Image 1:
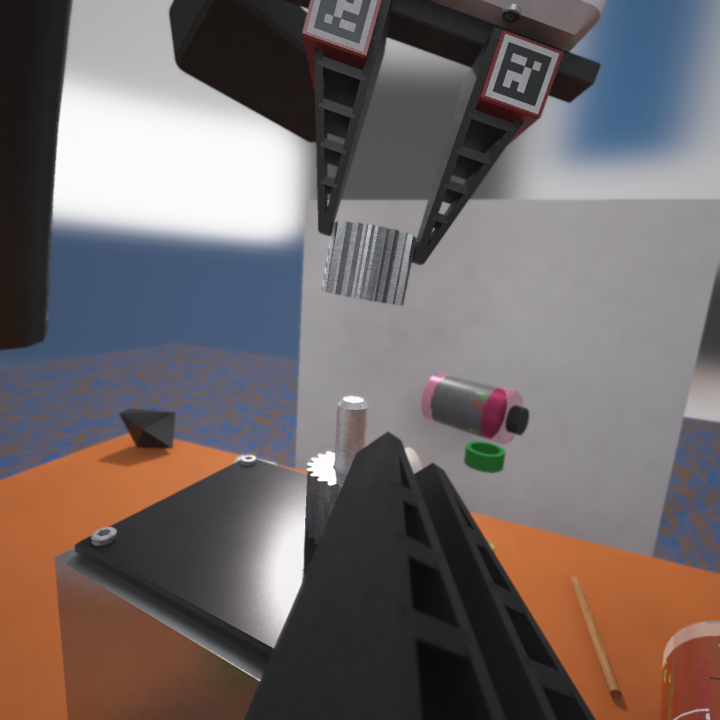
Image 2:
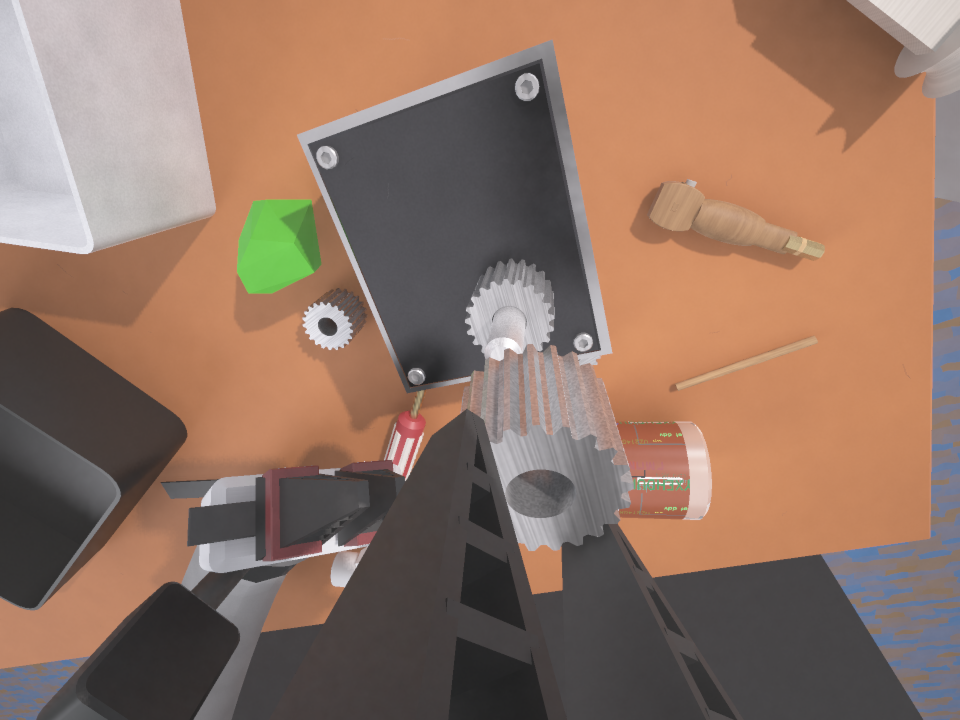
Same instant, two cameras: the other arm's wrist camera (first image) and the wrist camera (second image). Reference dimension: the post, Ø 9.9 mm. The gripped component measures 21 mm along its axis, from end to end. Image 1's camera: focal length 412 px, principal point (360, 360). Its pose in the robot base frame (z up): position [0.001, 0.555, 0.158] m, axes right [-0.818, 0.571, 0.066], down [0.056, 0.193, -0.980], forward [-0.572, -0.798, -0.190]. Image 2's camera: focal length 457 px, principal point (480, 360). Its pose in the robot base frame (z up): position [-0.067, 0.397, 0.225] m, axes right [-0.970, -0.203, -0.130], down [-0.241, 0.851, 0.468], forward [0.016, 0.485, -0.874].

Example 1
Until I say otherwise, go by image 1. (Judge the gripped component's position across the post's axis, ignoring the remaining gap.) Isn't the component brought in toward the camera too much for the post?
No
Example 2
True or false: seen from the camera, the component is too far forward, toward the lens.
False
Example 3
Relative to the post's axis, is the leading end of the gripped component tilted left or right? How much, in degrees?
left, 6°
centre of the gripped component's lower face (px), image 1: (362, 298)
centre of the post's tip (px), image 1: (353, 399)
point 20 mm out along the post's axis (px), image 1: (357, 336)
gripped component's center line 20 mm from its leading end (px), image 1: (373, 235)
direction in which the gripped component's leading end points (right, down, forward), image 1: [-0.17, 0.97, 0.18]
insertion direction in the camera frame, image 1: [-0.07, 0.98, 0.19]
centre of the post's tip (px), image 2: (502, 357)
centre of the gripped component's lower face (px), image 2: (533, 405)
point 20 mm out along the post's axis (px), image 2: (494, 399)
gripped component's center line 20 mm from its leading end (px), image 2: (539, 487)
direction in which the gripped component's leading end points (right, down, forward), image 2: [0.05, -0.54, 0.84]
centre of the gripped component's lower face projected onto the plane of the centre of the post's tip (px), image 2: (537, 335)
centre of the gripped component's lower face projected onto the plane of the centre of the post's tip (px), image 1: (356, 390)
